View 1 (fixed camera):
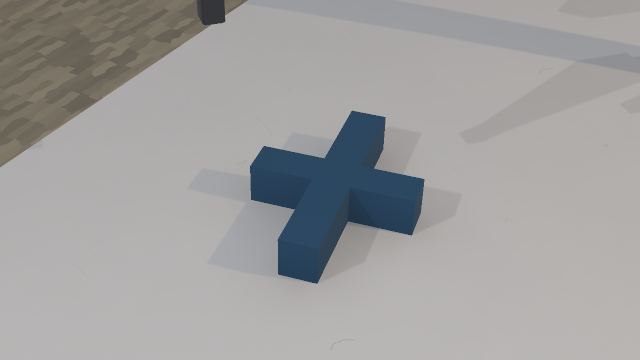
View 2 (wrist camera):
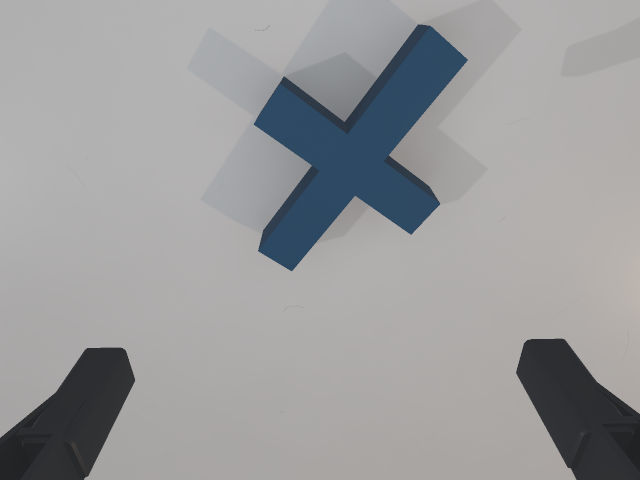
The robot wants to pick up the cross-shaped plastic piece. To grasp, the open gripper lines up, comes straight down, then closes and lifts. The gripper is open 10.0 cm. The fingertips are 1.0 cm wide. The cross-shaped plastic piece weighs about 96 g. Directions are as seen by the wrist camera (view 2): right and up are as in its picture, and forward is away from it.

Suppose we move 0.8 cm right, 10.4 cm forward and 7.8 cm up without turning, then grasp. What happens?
It's held firmly, and lifts cleanly.

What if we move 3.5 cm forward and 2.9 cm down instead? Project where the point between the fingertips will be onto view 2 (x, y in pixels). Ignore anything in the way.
(323, 415)

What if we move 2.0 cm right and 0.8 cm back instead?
(408, 370)

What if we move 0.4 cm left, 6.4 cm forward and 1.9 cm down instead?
(314, 361)
